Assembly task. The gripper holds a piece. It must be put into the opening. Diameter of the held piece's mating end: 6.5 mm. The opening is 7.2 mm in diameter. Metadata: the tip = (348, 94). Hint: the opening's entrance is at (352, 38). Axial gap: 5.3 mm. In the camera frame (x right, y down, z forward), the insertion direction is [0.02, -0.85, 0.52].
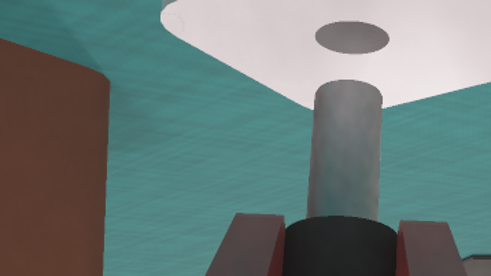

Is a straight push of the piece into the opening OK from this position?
Not yet. Tilt the piece's tail end 2.5° away from the viewer, pivoting on its tip. Shift the piece 1.3 mm toward the viewer. Then push it straight in.
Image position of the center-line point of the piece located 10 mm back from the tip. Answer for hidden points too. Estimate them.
(343, 193)
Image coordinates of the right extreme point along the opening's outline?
(389, 39)
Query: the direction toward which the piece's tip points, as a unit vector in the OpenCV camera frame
[0.02, -0.83, 0.56]
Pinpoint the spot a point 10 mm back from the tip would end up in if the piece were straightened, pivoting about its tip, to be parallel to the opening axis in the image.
(343, 195)
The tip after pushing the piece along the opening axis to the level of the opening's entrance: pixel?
(351, 43)
